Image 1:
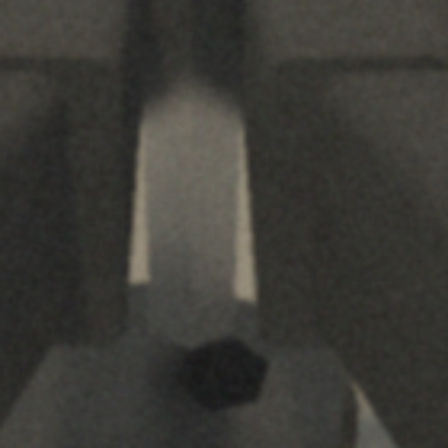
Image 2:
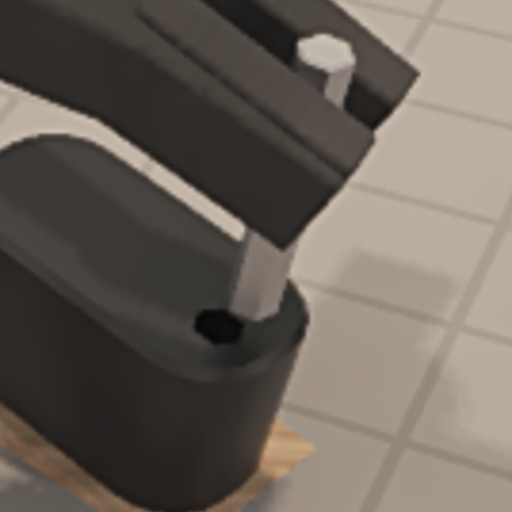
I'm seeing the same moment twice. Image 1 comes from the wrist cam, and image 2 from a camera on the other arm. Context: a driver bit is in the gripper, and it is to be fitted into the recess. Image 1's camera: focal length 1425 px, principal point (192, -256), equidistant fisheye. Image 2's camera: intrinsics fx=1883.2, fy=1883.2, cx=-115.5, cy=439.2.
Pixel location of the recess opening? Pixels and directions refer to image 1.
(222, 373)

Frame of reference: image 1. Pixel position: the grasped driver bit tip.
(192, 314)

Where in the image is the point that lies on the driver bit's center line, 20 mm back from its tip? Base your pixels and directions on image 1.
(192, 149)

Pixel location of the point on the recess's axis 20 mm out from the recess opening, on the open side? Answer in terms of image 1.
(227, 216)

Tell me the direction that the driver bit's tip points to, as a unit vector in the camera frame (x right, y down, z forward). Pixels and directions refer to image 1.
[0.00, 0.86, 0.50]

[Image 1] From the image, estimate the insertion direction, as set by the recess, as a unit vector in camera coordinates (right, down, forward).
[0.00, 0.87, 0.49]

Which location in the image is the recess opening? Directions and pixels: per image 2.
(218, 326)

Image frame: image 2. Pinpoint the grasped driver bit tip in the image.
(251, 304)

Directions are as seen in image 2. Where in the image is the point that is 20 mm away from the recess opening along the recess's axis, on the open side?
(249, 224)

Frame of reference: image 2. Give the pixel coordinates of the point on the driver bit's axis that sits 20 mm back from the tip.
(282, 198)

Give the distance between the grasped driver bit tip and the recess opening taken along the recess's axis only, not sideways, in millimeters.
4.2 mm

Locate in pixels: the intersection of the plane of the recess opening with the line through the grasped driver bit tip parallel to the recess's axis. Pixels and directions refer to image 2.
(244, 324)

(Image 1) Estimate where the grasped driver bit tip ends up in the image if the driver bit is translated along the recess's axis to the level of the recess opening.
(191, 344)

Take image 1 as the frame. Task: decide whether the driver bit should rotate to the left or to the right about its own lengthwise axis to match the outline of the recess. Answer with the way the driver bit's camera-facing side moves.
Left

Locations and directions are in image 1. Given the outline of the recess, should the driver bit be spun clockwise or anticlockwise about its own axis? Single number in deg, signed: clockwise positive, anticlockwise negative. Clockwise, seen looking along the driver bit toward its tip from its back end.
16

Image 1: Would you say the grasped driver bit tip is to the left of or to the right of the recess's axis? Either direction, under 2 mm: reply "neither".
Left

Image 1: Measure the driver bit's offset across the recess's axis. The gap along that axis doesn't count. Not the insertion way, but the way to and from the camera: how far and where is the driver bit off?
3.0 mm too far from the camera

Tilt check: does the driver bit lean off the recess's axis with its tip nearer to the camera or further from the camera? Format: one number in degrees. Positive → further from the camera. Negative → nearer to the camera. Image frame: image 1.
1

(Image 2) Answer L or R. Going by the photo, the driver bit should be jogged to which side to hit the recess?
L

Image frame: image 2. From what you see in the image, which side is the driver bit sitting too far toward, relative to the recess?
The right
